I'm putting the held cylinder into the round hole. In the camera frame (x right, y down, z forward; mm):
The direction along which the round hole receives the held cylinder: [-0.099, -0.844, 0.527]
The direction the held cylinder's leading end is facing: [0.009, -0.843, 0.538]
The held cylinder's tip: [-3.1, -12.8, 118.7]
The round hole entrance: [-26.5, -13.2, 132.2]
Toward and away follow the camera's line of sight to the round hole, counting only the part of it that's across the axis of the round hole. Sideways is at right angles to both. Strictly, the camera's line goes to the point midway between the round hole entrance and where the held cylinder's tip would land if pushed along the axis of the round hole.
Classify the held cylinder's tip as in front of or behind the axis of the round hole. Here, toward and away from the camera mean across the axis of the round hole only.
in front

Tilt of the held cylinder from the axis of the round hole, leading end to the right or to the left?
right

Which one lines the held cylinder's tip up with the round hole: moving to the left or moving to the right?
left
